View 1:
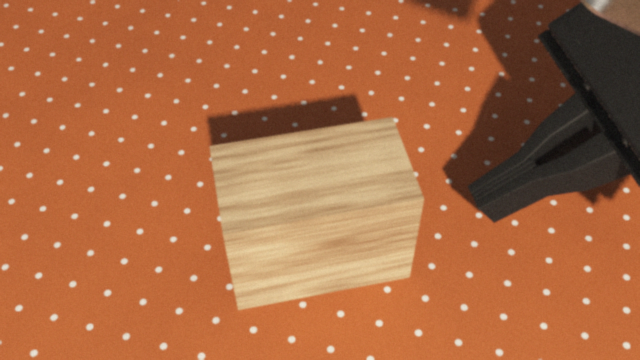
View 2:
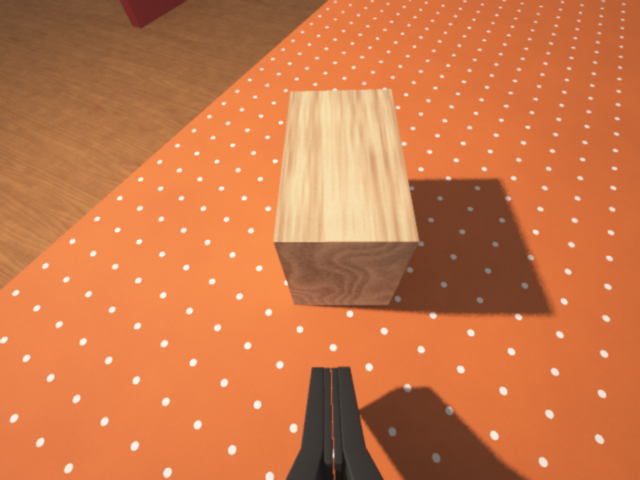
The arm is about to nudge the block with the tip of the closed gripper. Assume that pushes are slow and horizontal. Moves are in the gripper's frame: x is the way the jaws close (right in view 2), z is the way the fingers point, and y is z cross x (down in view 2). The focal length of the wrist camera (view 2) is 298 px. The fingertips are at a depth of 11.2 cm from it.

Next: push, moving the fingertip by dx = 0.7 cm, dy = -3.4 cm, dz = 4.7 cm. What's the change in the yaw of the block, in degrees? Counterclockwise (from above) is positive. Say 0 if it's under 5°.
0
